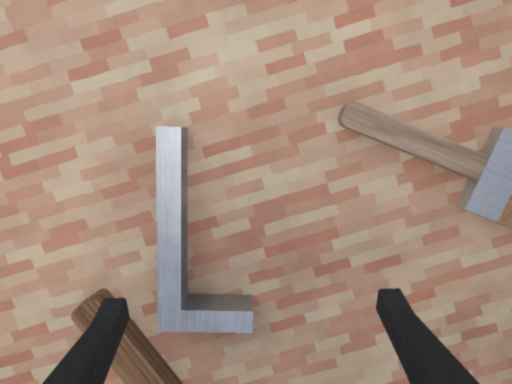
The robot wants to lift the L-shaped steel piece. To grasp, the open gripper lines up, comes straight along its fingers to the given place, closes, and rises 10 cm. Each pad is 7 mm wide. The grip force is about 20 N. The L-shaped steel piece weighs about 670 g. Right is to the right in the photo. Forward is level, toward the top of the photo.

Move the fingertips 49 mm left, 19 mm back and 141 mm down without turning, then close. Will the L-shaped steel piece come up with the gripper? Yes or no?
Yes

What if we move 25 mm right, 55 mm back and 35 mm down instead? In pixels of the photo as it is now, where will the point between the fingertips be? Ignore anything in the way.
(305, 383)

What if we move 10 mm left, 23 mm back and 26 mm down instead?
(229, 328)
